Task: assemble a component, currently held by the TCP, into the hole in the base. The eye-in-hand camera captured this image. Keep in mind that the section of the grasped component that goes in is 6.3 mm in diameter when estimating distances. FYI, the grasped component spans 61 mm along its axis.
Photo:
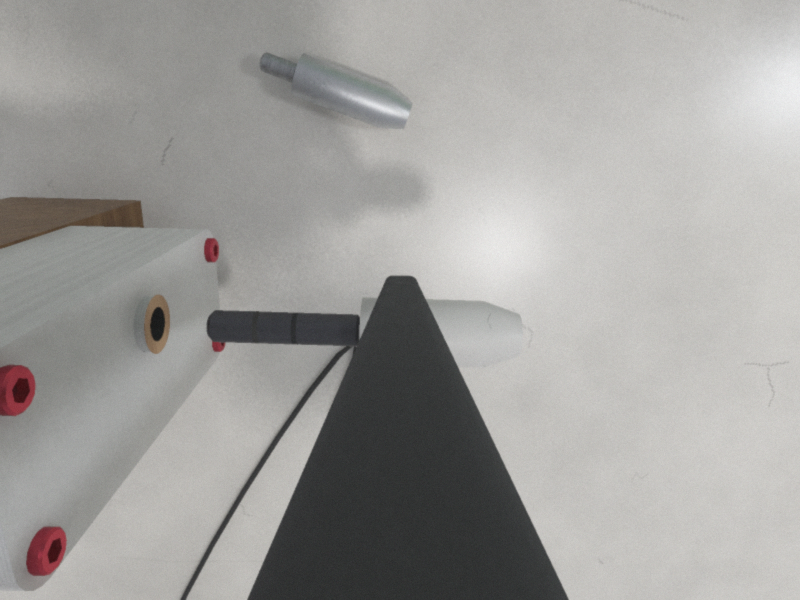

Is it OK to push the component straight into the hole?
Yes. It's lined up and straight, so push it straight in.
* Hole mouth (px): (157, 324)
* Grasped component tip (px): (210, 325)
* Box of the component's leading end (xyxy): [206, 314, 214, 337]
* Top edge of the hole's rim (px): (158, 306)
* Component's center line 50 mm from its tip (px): (462, 333)
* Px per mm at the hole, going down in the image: 5.1
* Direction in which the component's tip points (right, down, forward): [-1.00, -0.03, 0.00]
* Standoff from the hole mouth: 10.4 mm
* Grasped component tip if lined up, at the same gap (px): (210, 325)
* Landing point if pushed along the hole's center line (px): (157, 324)
